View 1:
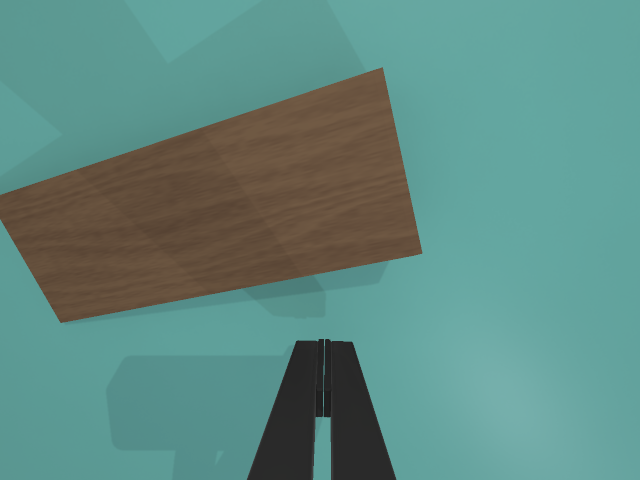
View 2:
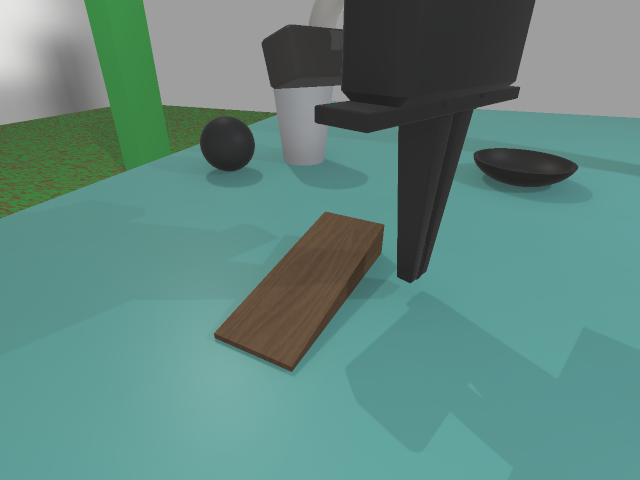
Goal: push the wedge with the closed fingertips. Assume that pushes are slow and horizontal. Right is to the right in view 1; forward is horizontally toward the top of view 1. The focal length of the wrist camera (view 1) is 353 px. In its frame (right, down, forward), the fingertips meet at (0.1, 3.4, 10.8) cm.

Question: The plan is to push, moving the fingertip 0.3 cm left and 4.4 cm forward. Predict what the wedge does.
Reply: It slides, and turns counterclockwise by about 15° (seen from above).
